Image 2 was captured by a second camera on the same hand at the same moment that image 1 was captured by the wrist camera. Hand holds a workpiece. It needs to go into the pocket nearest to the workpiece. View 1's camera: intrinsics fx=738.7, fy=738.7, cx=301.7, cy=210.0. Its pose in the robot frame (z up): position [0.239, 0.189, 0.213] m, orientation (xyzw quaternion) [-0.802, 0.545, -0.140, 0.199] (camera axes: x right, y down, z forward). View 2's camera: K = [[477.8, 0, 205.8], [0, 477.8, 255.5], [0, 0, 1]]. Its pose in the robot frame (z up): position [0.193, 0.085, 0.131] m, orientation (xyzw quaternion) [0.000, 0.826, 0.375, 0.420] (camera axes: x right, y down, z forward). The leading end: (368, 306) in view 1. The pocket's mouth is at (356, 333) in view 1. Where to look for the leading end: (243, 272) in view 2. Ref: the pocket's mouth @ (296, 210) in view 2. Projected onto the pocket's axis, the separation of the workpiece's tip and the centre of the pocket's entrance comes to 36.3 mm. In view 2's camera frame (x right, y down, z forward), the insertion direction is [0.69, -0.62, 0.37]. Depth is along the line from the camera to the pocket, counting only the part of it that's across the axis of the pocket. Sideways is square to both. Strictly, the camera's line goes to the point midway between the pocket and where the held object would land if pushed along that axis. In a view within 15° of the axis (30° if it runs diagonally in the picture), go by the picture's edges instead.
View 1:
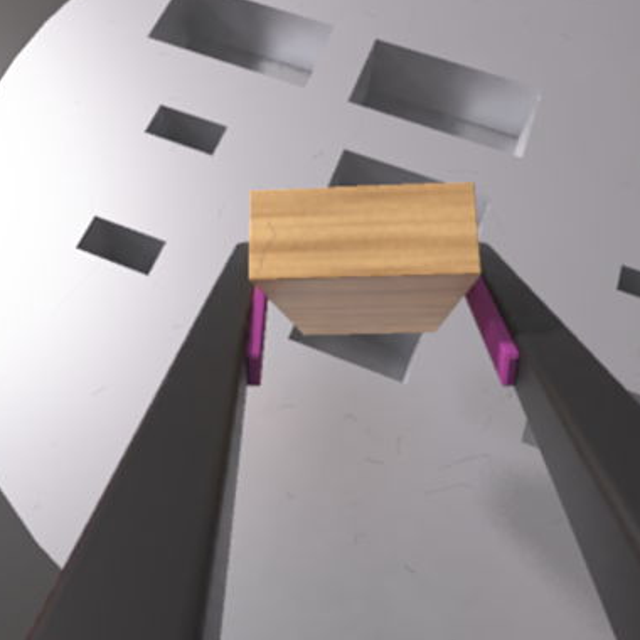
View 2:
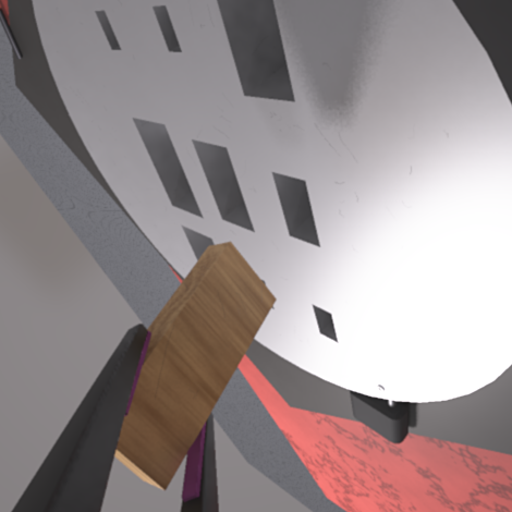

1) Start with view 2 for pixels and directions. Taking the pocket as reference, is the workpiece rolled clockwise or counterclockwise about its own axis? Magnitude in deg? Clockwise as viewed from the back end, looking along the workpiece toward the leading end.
21 deg counterclockwise
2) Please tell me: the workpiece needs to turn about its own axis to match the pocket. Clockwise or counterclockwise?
clockwise
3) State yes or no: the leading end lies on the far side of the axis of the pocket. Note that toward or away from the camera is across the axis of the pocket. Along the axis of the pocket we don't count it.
no
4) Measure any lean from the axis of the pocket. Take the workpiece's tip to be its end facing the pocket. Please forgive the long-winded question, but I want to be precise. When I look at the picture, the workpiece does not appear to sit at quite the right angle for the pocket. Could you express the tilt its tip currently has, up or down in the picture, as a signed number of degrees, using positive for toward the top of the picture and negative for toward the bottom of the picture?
+11°
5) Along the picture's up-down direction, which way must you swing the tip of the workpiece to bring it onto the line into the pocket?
Downward
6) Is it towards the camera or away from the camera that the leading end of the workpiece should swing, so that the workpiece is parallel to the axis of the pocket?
towards
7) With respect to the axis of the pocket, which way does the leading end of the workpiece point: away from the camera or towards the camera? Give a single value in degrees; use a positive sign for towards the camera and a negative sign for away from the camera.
-10
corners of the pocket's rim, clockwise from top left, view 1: (309, 285), (424, 328), (406, 384), (287, 338)
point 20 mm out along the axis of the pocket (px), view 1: (362, 305)
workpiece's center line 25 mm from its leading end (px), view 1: (366, 288)
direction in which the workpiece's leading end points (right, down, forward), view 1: [0.10, 0.26, 0.96]
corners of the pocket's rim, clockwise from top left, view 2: (271, 171), (305, 180), (320, 247), (289, 235)
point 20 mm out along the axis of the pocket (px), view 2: (262, 242)
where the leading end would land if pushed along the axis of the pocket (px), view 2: (308, 210)
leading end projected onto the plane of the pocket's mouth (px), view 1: (356, 357)
